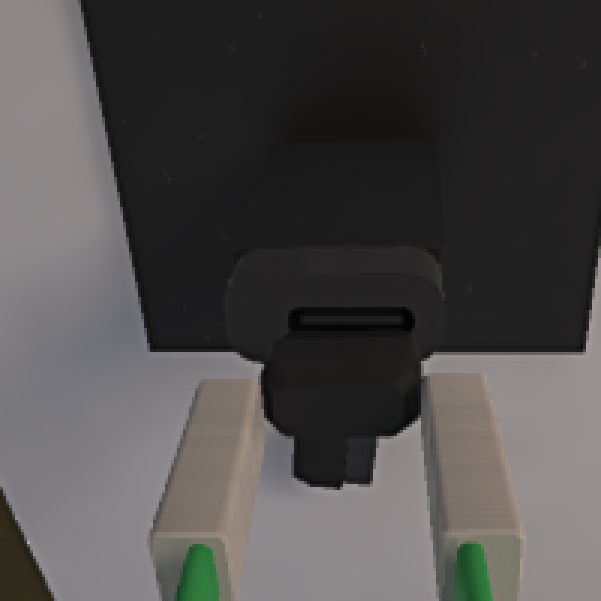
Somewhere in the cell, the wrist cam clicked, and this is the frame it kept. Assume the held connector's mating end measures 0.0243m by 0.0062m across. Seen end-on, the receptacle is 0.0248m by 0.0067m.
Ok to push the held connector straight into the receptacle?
Not yet. Tilt the held connector's tail end 8.9 deg to the far side, pivoting on its leading end. Then push it straight in.
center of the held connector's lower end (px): (347, 344)
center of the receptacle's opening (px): (350, 321)
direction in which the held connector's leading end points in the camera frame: [0.10, -0.41, 0.90]
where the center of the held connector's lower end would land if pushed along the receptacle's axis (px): (350, 322)
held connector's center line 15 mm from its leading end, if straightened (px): (342, 390)
